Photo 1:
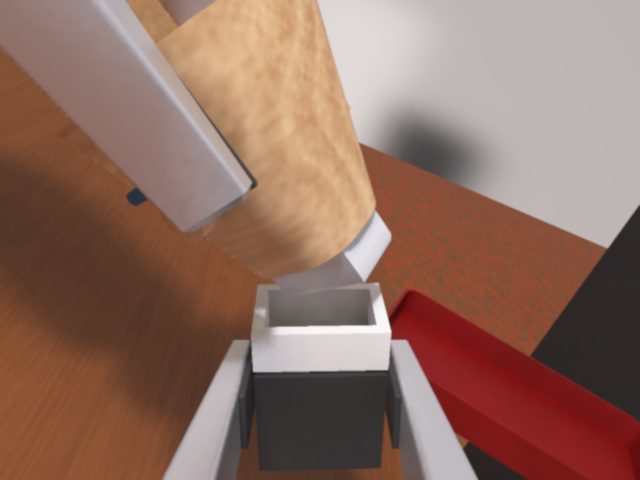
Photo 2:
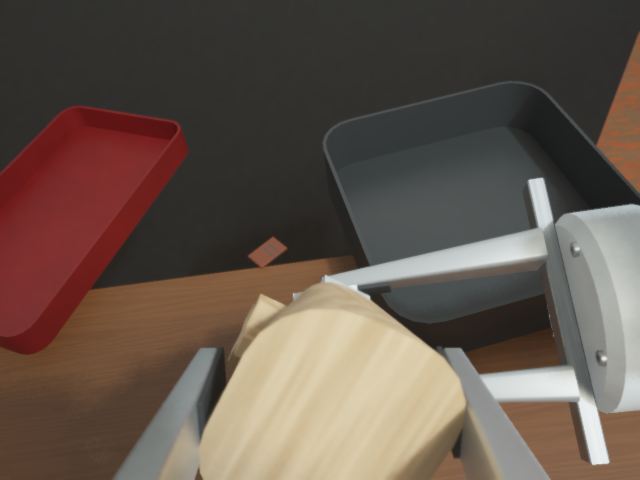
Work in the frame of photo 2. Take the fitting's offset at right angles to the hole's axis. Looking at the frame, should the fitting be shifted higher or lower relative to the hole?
Lower

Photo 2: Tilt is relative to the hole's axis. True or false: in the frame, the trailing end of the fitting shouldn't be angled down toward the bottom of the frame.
True

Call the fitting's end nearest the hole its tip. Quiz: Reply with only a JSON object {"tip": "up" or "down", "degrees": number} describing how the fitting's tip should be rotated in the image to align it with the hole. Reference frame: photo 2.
{"tip": "down", "degrees": 34}

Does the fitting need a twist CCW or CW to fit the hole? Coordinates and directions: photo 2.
It needs a 35° twist CCW.

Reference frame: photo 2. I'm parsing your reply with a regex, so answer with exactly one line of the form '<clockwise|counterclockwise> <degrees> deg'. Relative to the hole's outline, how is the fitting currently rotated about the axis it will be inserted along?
clockwise 35 deg

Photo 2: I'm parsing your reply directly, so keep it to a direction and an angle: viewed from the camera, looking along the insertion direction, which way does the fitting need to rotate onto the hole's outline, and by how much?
counterclockwise 35°

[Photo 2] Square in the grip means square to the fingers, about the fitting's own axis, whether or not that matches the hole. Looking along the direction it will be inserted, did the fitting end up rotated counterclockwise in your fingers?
No

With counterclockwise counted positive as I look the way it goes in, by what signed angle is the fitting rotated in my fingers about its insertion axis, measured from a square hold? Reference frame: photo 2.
-27°

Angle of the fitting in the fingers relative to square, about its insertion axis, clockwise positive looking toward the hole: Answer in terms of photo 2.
+27°
